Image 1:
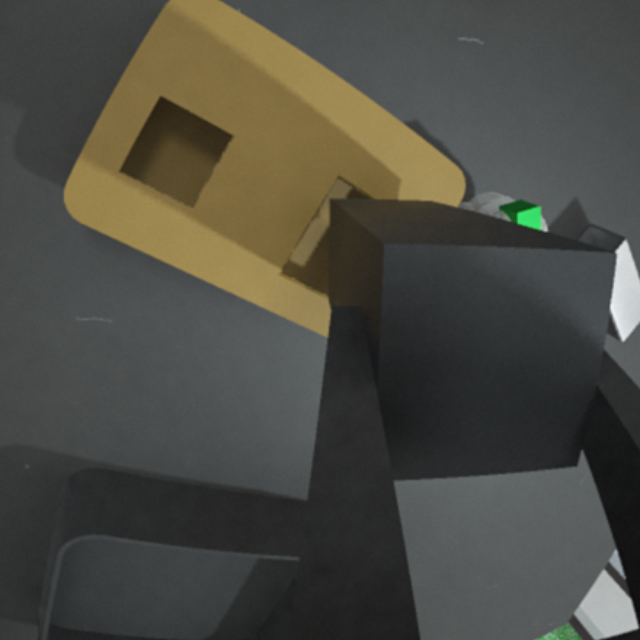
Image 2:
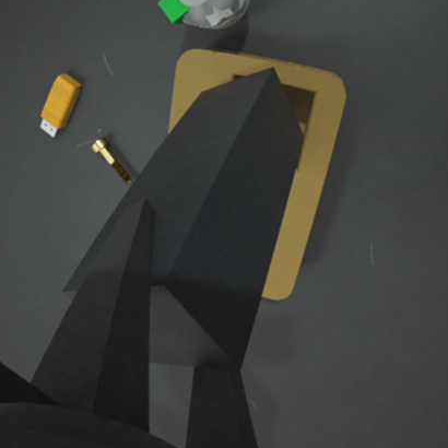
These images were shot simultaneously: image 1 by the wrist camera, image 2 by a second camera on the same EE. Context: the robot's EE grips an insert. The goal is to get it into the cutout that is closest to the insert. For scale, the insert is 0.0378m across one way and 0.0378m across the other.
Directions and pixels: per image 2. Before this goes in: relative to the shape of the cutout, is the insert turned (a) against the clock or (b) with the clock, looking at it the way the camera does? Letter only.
a

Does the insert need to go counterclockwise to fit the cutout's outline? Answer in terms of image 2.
No

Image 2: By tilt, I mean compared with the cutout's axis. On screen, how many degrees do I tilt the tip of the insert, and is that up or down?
19°, down

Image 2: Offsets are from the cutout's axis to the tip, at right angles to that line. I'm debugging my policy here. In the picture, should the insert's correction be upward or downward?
Downward

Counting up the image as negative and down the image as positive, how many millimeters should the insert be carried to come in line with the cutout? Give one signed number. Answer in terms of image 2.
+6.0 mm

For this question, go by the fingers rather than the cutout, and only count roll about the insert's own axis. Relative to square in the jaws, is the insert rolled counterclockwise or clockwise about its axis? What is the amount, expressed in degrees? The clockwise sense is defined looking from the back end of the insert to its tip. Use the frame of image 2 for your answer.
0 deg

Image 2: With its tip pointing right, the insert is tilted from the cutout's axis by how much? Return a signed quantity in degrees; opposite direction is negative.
2

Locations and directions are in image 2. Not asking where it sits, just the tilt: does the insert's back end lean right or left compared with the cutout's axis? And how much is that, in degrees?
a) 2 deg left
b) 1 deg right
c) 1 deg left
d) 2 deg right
a

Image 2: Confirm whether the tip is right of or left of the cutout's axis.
Left

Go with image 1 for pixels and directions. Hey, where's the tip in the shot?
[380, 250]

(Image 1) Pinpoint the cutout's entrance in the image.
[352, 250]

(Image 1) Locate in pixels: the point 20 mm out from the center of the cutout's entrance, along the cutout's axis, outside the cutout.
[375, 267]

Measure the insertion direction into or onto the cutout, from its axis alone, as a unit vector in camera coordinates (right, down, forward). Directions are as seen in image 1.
[-0.29, -0.41, 0.86]

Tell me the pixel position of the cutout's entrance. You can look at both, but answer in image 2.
[266, 122]

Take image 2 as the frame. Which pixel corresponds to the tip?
[253, 113]

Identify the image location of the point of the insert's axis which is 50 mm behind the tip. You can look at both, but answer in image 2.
[221, 176]

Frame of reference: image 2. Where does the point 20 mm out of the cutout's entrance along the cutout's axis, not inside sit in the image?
[258, 130]

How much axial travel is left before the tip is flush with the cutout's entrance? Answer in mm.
8.5 mm

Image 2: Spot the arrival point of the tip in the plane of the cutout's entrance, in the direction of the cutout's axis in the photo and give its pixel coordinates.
[256, 110]

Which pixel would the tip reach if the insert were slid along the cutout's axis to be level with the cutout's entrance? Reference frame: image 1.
[370, 243]
